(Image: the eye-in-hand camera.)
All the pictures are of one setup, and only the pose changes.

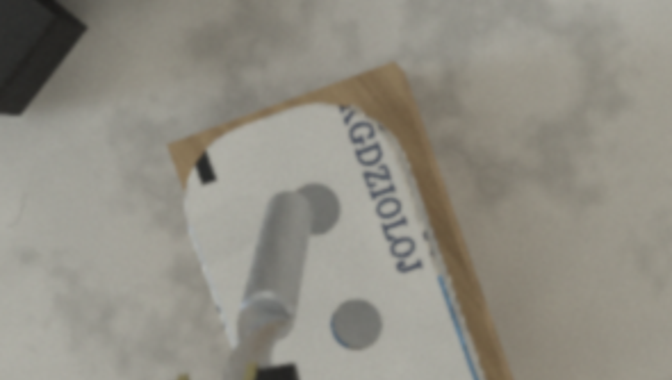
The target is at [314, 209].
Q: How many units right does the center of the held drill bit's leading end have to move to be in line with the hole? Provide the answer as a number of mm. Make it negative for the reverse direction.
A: 2

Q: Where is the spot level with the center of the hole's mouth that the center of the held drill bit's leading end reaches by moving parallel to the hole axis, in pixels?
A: [297, 210]

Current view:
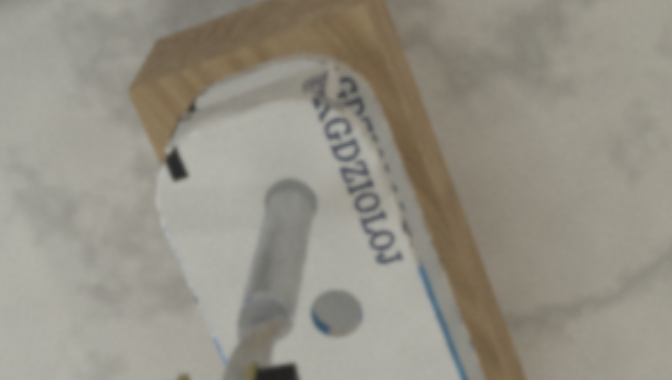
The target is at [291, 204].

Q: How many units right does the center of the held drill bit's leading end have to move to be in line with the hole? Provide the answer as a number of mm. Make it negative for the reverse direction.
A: 0

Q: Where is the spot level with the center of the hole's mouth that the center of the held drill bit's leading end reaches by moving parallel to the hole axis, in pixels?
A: [291, 204]

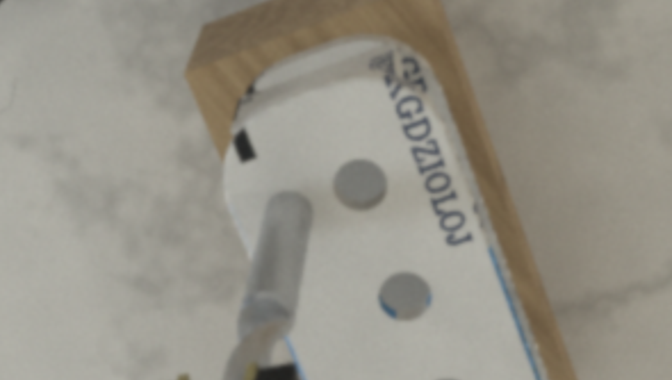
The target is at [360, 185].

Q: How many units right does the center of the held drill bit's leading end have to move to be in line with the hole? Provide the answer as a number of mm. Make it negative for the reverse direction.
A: 8

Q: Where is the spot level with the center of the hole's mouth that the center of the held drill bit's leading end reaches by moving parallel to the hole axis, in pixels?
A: [289, 211]
